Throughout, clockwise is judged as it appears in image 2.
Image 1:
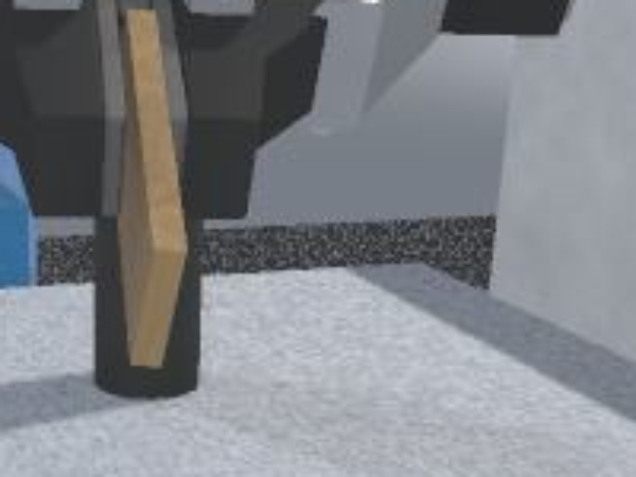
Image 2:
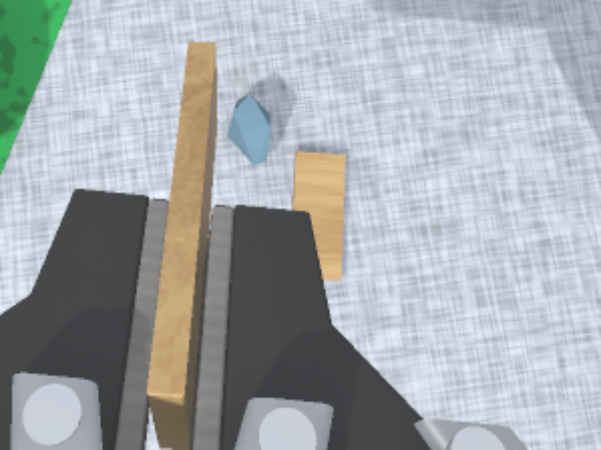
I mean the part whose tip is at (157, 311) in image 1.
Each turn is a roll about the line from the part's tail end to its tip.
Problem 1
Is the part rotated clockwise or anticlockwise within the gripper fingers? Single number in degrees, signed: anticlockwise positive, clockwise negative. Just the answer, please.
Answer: 5
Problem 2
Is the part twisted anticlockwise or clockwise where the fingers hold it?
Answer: Anticlockwise
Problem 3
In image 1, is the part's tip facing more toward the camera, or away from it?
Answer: Toward
